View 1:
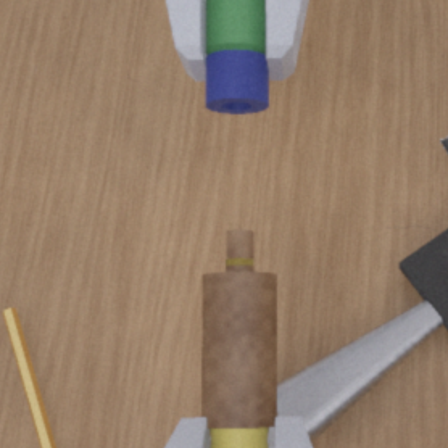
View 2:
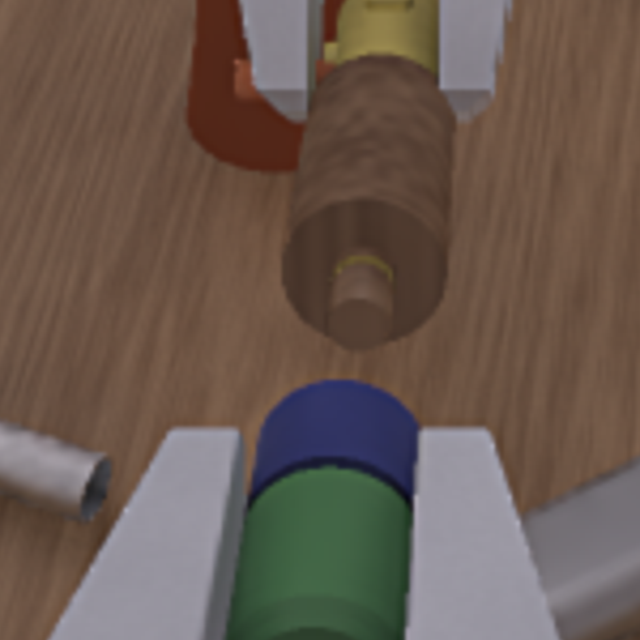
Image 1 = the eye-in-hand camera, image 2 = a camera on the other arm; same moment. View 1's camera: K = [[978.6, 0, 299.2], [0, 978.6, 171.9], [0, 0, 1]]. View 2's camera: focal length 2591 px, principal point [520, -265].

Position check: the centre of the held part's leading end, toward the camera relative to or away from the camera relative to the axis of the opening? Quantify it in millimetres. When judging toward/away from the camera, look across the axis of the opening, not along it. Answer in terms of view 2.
away, 3.7 mm

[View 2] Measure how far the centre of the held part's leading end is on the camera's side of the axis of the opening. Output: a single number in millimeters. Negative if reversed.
-3.7

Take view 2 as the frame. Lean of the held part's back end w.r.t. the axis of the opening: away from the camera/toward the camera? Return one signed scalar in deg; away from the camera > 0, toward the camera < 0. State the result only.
0
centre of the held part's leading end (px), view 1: [239, 231]
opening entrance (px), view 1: [237, 106]
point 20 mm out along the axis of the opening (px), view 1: [236, 216]
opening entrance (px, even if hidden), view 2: [341, 452]
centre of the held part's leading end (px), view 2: [358, 325]
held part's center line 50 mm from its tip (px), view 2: [390, 42]
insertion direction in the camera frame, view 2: [0.00, 0.32, -0.95]
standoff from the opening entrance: 22.1 mm
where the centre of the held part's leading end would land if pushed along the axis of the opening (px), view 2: [338, 499]
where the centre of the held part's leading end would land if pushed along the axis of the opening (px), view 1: [239, 111]
